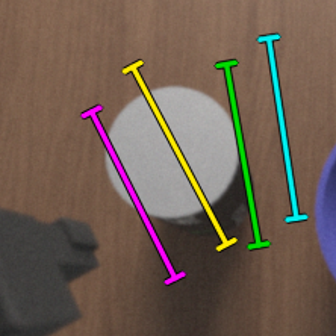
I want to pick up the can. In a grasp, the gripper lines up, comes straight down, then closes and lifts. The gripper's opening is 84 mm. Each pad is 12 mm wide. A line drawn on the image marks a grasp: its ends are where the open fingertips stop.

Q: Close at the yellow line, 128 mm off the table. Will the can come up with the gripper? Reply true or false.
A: true
